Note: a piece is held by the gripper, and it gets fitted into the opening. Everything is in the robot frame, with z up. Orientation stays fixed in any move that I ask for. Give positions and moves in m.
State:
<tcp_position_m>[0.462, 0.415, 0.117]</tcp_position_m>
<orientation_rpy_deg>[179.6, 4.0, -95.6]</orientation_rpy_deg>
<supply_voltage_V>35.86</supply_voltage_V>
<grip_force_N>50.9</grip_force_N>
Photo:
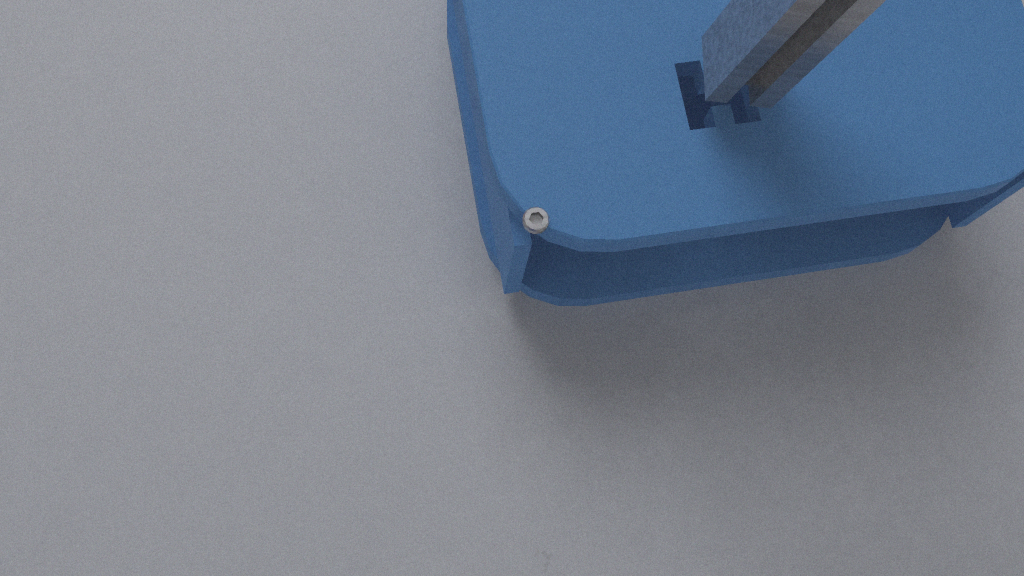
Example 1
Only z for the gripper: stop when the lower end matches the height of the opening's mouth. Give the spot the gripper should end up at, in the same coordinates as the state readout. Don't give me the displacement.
[0.462, 0.415, 0.112]
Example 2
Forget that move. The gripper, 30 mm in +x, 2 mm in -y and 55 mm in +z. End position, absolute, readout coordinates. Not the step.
[0.492, 0.413, 0.172]
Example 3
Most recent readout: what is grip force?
50.9 N
